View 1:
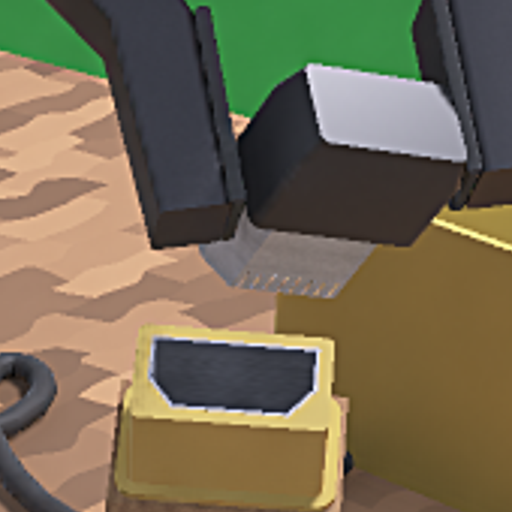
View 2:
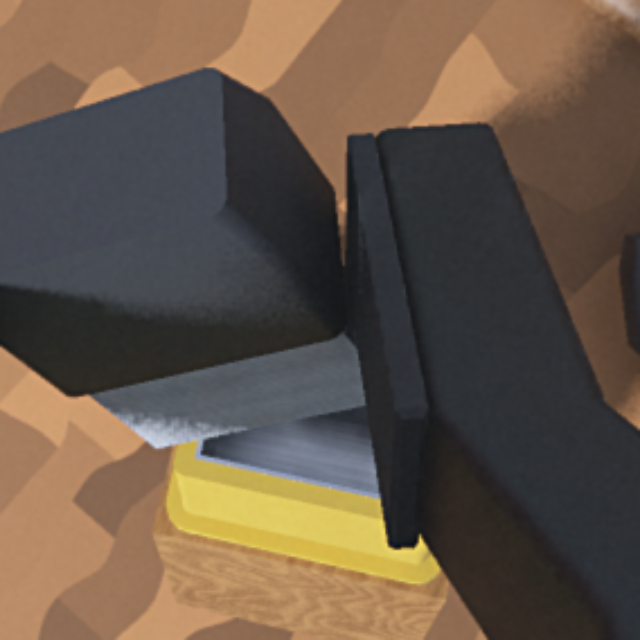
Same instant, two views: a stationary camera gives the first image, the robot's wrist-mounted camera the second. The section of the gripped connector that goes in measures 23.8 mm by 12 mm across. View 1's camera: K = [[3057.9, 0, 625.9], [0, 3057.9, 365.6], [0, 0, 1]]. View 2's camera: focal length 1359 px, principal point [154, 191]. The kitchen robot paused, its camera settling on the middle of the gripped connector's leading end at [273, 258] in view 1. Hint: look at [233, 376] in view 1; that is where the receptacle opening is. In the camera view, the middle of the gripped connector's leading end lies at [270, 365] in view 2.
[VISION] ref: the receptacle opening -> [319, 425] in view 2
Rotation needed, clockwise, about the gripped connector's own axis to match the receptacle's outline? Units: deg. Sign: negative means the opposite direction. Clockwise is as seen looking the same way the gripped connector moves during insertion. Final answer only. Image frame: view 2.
16

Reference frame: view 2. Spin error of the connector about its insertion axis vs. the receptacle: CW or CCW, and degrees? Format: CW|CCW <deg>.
CCW 16

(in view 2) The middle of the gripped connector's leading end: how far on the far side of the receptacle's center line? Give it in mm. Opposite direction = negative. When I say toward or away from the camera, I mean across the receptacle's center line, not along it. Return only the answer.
-2.3

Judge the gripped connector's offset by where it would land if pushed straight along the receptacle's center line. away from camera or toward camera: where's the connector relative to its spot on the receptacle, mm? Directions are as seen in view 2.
toward camera, 2.3 mm

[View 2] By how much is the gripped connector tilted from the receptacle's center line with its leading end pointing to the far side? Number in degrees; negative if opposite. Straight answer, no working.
-4

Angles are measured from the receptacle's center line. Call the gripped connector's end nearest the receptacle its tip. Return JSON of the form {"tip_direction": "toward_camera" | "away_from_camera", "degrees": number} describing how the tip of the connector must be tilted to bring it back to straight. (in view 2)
{"tip_direction": "away_from_camera", "degrees": 4}

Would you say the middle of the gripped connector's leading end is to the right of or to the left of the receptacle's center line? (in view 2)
left

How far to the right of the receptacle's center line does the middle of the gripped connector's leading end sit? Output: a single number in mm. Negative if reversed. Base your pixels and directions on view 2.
-5.1

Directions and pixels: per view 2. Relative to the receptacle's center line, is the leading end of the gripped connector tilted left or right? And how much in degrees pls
right, 23 degrees

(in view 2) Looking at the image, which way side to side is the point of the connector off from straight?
Right
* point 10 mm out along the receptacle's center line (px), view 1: [235, 334]
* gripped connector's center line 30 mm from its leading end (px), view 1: [369, 136]
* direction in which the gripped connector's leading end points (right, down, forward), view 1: [-0.51, 0.53, 0.67]
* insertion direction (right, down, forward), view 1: [-0.13, 0.61, 0.78]
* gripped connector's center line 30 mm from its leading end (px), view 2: [119, 211]
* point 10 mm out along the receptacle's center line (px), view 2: [321, 395]
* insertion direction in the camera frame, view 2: [0.08, 0.46, 0.89]
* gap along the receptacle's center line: 24.3 mm
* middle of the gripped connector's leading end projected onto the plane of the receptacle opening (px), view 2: [271, 442]
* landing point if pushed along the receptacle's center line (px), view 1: [266, 363]

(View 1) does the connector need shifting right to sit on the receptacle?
no
